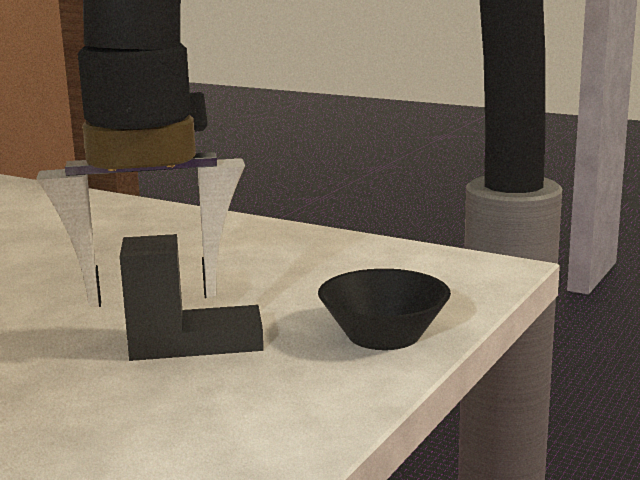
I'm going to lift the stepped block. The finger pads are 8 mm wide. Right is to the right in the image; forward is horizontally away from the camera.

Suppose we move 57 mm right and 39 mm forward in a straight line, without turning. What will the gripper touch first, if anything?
The stepped block
